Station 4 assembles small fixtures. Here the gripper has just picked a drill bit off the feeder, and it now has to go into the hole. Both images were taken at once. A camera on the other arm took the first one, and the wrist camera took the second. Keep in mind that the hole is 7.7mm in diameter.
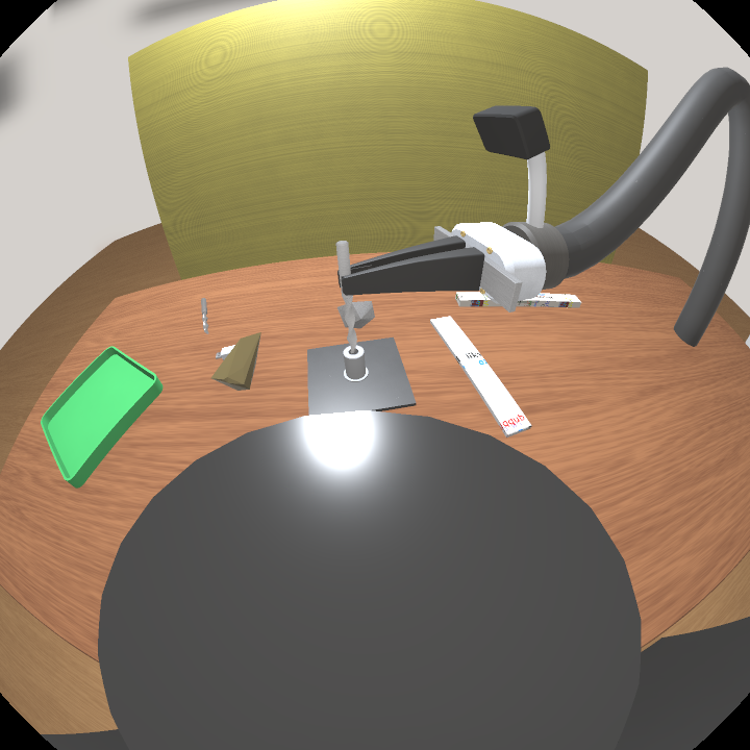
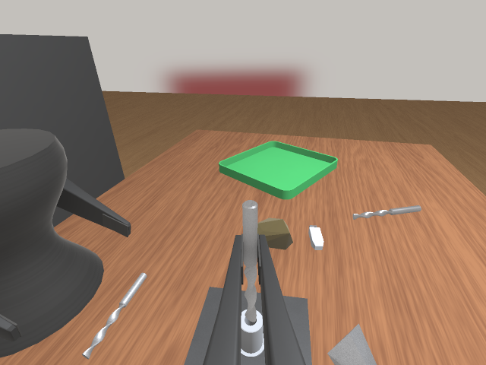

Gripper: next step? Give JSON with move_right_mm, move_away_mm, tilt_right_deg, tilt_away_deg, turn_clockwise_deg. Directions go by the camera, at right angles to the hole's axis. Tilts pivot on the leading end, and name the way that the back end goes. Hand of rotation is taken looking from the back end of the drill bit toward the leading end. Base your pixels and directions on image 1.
{"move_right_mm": 0.1, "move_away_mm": 0.0, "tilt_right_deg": 0, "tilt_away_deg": 0, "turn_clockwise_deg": 0}
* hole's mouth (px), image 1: (353, 351)
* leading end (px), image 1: (353, 350)
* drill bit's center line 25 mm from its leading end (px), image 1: (350, 323)
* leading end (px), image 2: (250, 318)
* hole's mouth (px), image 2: (250, 319)
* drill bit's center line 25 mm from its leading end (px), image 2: (250, 291)
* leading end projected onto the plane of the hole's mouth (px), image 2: (250, 319)
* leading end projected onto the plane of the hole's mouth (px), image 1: (353, 351)
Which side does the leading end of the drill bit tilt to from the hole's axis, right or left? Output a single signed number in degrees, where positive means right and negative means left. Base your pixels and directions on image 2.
0
